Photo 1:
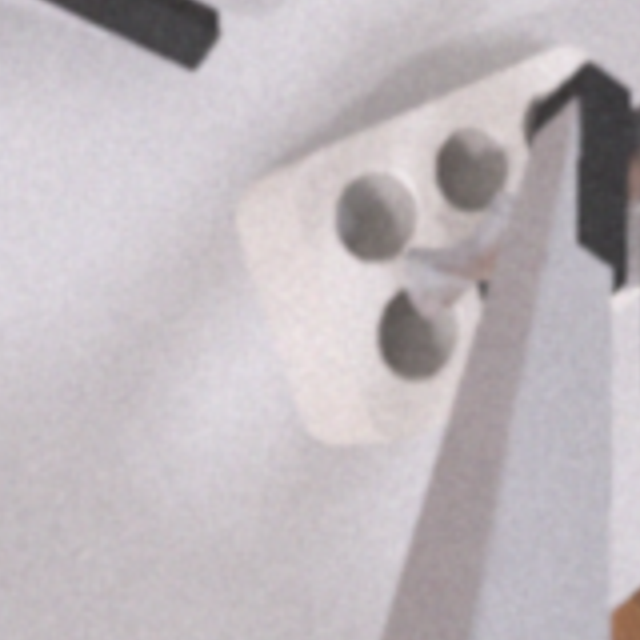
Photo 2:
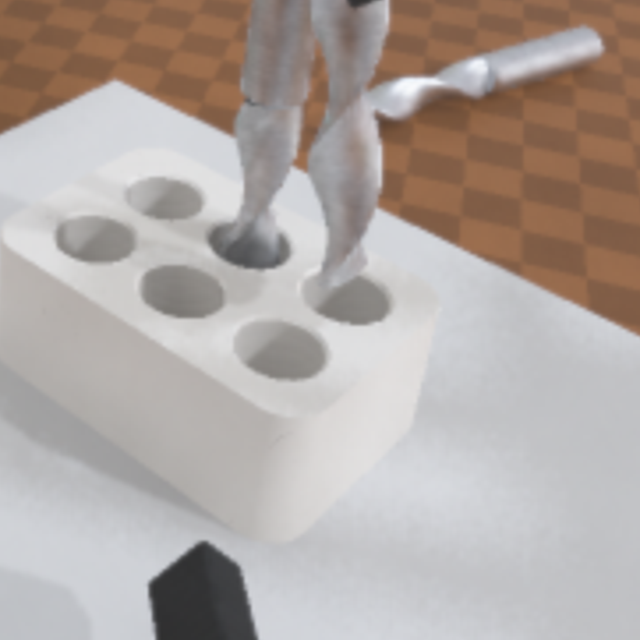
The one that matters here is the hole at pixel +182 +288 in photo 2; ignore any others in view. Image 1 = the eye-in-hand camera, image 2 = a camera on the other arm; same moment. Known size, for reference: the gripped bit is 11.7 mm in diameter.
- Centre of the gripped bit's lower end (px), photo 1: [420, 283]
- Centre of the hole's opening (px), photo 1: [474, 169]
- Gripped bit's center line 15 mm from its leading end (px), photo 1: [464, 257]
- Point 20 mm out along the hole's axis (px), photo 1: [529, 149]
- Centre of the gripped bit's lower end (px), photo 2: [341, 270]
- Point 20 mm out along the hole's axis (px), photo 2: [194, 192]
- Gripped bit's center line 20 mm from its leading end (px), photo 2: [344, 172]
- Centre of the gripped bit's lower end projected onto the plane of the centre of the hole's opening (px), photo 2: [331, 321]
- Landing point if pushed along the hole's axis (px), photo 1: [392, 290]
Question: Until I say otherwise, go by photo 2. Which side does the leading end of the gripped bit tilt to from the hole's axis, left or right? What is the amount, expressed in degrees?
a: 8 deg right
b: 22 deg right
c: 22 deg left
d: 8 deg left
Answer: a
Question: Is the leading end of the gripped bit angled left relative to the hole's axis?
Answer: No
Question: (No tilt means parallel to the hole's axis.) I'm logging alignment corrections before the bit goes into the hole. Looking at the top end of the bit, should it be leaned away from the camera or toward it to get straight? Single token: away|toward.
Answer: away
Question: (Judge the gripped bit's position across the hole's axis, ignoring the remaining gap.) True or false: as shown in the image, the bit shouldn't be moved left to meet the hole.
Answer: False
